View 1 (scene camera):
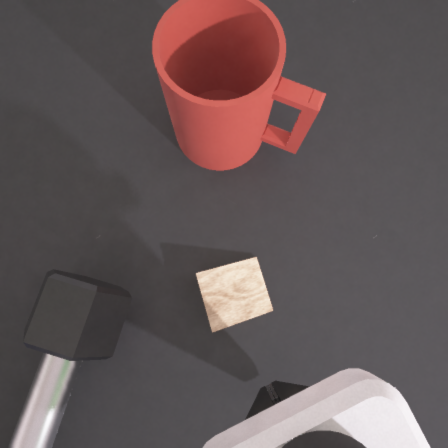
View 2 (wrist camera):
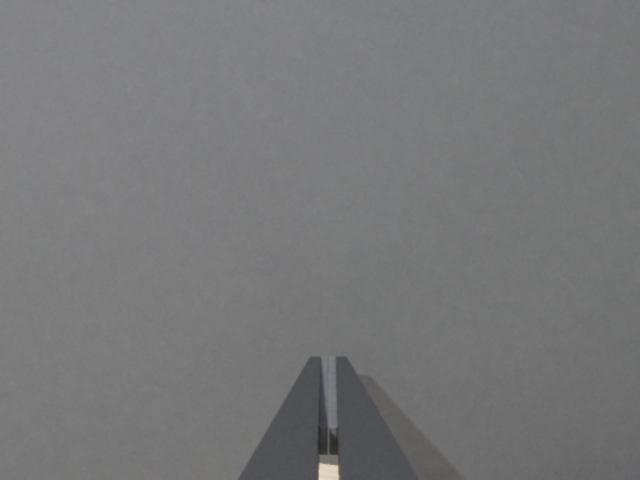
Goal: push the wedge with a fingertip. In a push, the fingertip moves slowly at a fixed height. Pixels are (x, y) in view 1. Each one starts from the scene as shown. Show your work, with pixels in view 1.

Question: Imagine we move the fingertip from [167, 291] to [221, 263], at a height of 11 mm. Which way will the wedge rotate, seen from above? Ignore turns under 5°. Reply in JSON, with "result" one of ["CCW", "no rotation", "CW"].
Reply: Center of mass: [227, 294]
Looking along the push, its line passes 22 mm left of the center of mass.
Pushing on the left turns it clockwise.
Answer: {"result": "CW"}

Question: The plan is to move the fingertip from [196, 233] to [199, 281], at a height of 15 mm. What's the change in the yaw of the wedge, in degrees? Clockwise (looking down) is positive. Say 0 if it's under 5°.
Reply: Center of mass: [227, 294]
Looking along the push, its line passes 19 mm right of the center of mass.
Pushing on the right turns it counterclockwise.
Answer: -16

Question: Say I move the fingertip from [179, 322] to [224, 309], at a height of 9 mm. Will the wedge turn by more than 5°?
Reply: Center of mass: [227, 294]
Looking along the push, its line passes 9 mm right of the center of mass.
Pushing on the right turns it counterclockwise.
Answer: Yes
